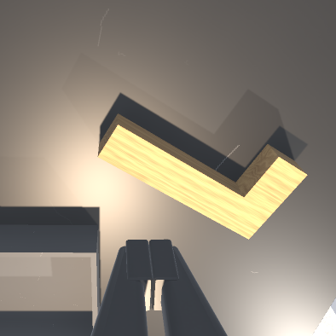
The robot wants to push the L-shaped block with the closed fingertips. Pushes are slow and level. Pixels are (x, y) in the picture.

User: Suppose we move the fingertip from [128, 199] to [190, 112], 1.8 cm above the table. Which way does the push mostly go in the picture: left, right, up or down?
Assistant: up

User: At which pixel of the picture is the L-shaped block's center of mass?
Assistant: [204, 179]

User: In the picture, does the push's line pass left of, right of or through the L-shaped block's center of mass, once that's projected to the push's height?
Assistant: Left of it

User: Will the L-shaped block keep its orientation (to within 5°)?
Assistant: No
